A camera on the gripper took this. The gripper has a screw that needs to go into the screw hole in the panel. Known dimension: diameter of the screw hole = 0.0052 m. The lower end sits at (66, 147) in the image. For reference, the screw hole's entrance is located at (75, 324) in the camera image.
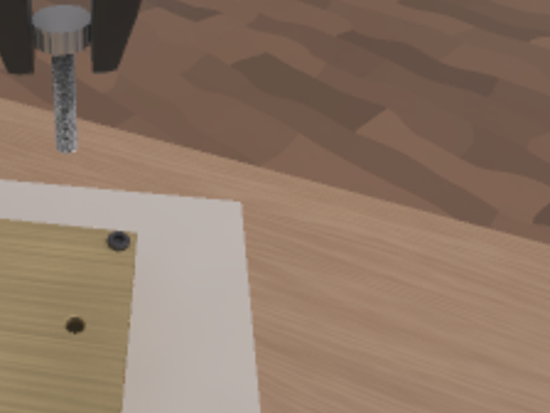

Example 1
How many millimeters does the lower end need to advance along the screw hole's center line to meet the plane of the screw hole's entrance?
68.1 mm

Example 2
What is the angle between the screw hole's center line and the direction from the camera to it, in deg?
33.1 degrees

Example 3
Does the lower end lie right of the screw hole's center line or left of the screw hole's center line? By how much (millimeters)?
left, 0.3 mm

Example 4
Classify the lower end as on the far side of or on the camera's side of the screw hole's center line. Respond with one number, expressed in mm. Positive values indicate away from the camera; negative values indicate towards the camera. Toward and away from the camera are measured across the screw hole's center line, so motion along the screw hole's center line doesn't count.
-6.9

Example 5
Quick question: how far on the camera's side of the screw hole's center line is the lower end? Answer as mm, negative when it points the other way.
+6.9

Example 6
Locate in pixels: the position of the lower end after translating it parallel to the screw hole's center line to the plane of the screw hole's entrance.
(75, 347)

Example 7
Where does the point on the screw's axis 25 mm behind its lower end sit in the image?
(61, 25)
